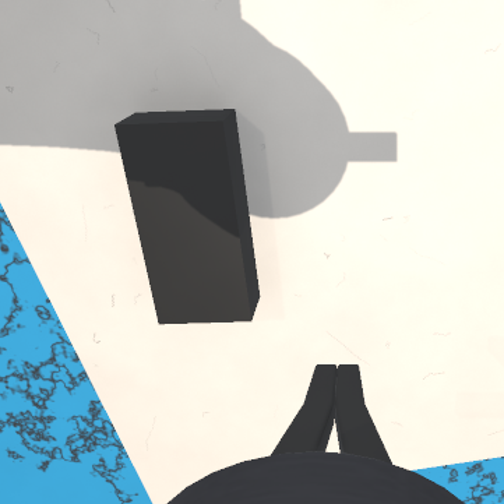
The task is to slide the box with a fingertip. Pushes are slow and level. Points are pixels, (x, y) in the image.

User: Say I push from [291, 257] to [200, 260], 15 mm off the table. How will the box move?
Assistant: It slides, and turns clockwise by about 30° (seen from above).
